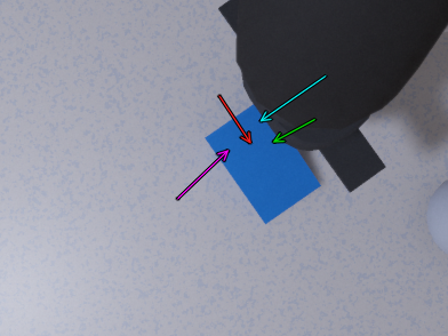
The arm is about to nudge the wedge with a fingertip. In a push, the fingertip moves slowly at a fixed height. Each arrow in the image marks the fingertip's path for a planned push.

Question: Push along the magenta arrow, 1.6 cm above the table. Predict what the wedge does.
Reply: It slides, and turns clockwise by about 5° (seen from above).
